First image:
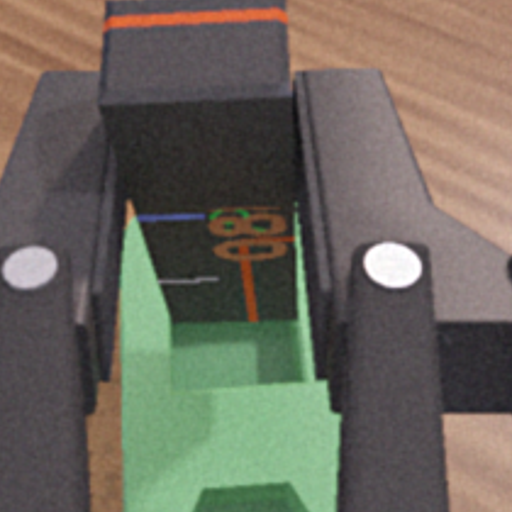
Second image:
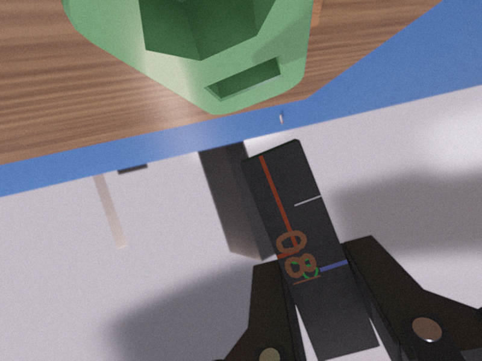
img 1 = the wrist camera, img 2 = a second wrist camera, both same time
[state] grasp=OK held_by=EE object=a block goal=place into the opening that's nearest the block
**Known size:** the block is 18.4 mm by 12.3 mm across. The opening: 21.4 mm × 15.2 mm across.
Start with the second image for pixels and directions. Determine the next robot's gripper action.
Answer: Tilt the block's back end 4° to the left, pivoting on its tip. Turn it 4° anticlockwise, as seen from its back end. Then slide it straight in.
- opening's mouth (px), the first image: (233, 337)
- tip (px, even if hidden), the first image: (234, 282)
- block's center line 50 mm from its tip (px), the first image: (206, 117)
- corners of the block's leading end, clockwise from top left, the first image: (179, 250), (288, 247), (291, 315), (179, 319)
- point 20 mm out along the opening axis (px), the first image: (234, 294)
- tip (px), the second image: (268, 150)
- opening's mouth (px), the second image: (246, 81)
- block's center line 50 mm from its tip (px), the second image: (326, 298)
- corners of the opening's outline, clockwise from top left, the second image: (206, 87), (278, 56), (281, 76), (221, 100)
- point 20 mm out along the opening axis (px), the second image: (266, 144)
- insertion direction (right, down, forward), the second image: [-0.31, -0.95, -0.04]
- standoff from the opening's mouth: 22 mm
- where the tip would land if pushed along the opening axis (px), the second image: (247, 82)
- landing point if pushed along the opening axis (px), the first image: (233, 331)
